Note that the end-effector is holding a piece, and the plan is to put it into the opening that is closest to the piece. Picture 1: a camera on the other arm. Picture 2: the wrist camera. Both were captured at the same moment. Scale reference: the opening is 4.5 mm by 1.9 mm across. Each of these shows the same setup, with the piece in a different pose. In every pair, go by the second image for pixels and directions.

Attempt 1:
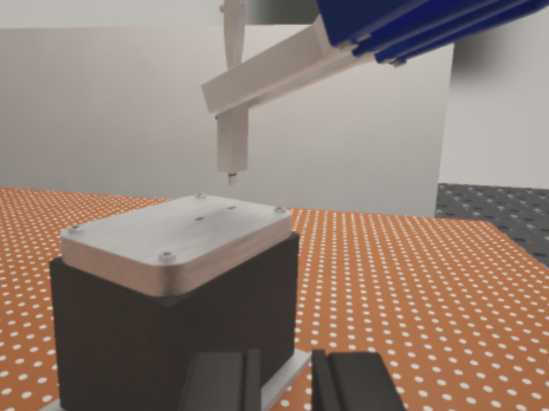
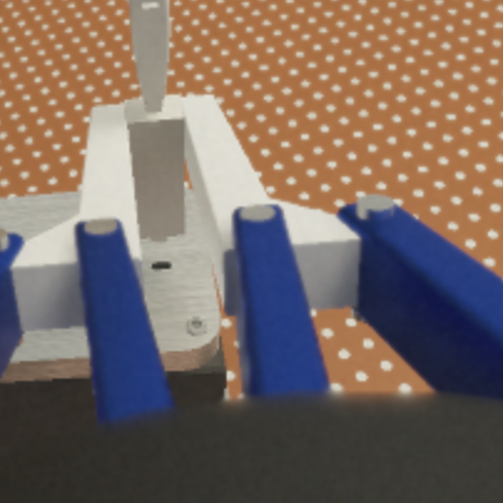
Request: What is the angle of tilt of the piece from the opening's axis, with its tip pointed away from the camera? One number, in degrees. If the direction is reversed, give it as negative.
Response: 0
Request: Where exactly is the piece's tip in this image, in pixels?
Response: (160, 241)

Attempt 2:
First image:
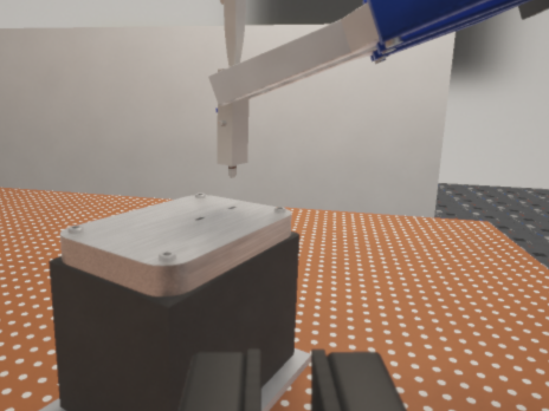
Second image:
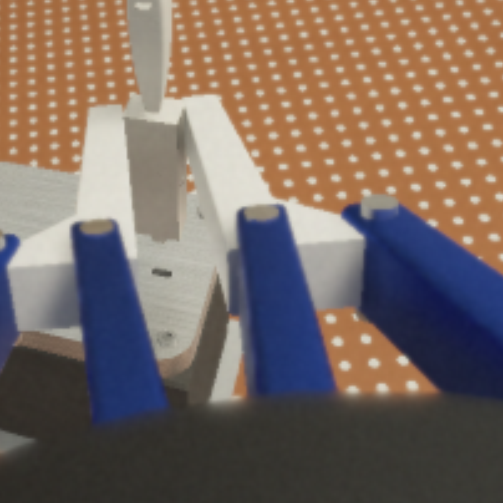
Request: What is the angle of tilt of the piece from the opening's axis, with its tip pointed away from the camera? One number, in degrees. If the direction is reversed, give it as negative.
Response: 0
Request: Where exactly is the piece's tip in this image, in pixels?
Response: (159, 241)

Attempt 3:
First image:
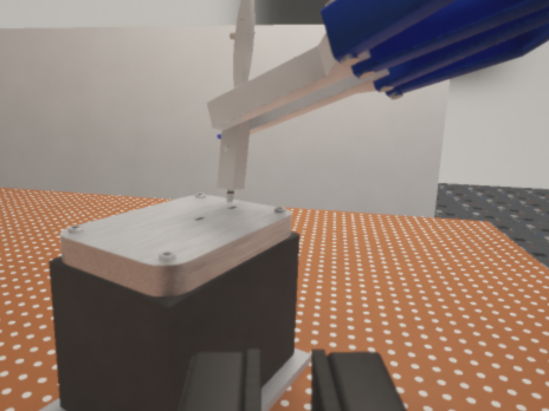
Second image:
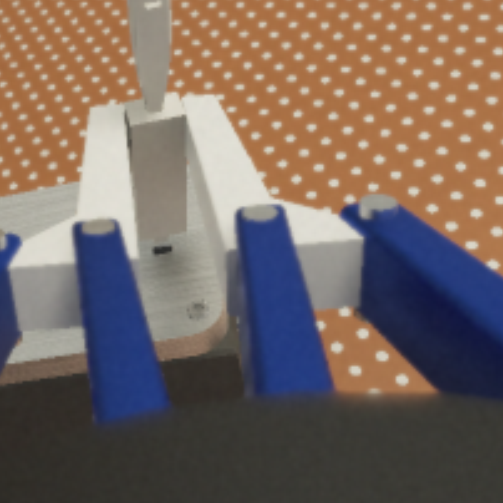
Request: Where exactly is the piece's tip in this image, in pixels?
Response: (160, 241)
